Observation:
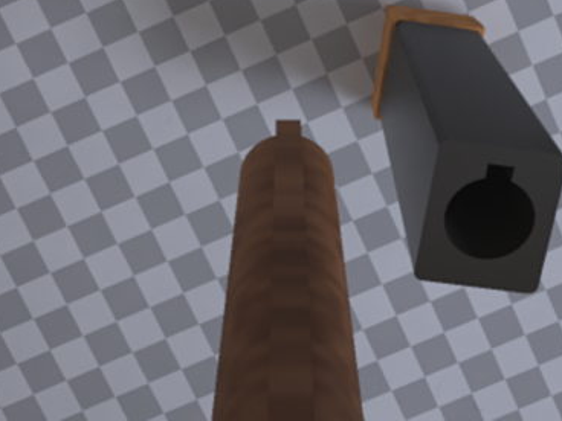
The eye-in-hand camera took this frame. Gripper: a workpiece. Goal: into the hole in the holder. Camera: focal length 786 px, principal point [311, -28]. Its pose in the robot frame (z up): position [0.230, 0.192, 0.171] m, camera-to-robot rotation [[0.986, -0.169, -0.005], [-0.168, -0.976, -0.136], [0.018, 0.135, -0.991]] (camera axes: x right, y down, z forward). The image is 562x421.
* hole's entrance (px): [489, 219]
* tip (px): [286, 177]
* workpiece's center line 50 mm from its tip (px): [287, 414]
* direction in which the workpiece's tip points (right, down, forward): [-0.03, -0.24, 0.97]
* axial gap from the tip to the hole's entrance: 8 mm
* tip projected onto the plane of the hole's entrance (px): [287, 155]
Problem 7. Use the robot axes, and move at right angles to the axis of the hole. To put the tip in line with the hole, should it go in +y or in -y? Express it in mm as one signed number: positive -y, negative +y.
+18
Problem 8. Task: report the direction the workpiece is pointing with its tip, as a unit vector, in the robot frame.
[0.00, 0.11, -0.99]
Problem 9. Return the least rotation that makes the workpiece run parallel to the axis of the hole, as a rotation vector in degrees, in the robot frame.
[-1, -1, 0]
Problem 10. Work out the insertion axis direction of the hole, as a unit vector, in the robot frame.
[0.03, 0.10, -0.99]
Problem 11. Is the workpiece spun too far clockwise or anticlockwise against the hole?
anticlockwise
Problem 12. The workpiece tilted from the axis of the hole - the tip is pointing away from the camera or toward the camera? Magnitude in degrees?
toward, 1°
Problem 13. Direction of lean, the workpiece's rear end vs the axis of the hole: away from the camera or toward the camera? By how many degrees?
away, 1°
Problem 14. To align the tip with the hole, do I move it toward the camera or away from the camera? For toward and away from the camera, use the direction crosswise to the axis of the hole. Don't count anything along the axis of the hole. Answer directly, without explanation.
away
